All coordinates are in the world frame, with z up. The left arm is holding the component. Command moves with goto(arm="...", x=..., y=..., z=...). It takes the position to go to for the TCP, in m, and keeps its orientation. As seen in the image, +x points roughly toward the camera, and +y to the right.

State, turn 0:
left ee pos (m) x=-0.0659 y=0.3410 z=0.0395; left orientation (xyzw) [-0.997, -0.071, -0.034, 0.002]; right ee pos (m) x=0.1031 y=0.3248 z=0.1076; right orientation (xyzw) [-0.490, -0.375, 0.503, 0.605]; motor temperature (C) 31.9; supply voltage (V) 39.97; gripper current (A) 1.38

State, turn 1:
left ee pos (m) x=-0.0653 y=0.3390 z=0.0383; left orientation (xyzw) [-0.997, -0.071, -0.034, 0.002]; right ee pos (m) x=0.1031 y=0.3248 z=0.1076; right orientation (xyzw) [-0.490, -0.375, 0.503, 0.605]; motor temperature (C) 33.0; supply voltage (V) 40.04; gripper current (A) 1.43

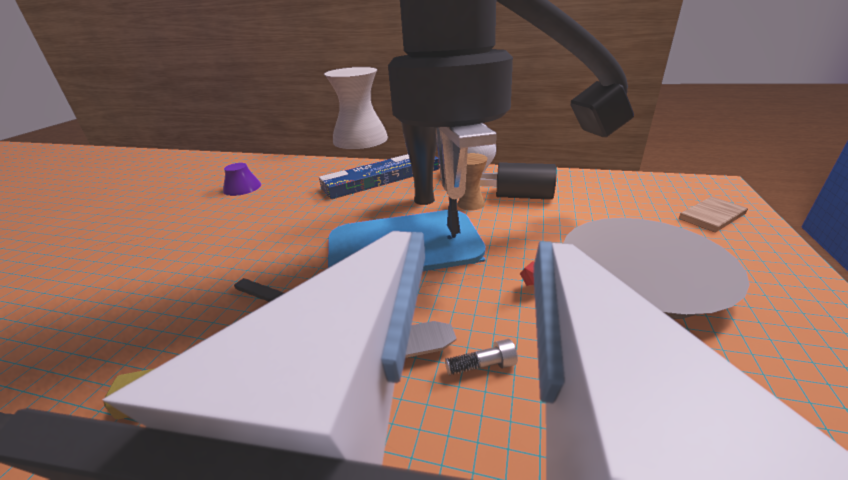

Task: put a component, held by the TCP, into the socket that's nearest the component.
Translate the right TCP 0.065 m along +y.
goto(arm="right", x=0.1031, y=0.3898, z=0.1076)
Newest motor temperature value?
33.0 C
